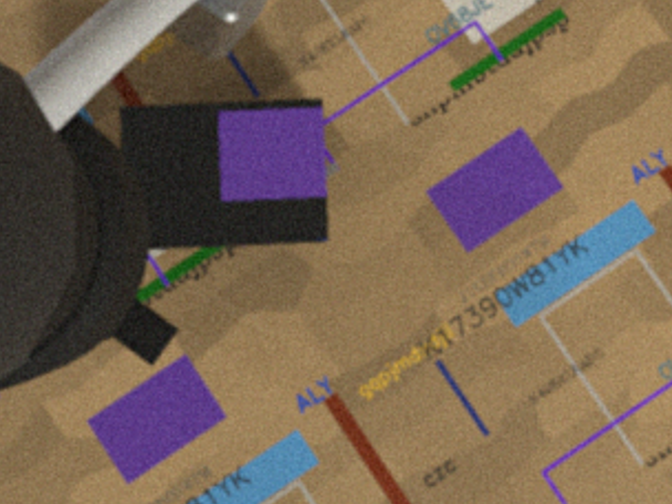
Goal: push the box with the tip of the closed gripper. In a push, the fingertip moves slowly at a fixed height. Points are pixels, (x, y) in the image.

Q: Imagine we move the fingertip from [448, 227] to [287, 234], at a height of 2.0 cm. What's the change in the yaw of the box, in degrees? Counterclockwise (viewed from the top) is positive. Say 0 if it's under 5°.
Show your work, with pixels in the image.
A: In the image, it goes mostly left.
The center of mass is at [226, 177].
The push's line passes below the center of mass.
Pushing left, below the center of mass, turns it clockwise.
Answer: -19
